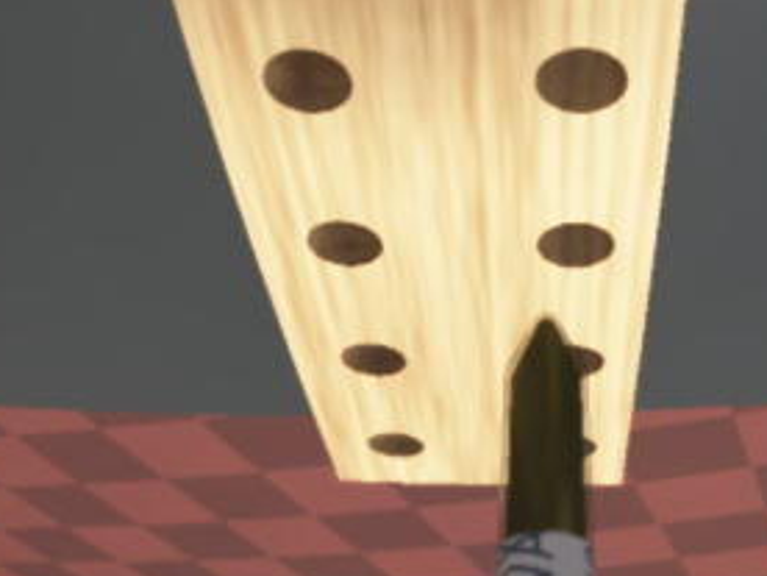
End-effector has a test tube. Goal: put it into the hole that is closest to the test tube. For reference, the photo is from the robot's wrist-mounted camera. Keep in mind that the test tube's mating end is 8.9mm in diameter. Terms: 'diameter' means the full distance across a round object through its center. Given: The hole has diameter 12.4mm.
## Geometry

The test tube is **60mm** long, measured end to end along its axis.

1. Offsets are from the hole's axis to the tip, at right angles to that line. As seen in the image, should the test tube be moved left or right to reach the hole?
Right

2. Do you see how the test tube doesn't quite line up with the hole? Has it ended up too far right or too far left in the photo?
It's ended up too far left.

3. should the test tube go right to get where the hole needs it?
yes

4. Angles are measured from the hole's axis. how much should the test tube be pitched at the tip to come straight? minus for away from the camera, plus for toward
+9°

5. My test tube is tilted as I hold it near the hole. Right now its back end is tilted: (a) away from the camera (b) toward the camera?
b
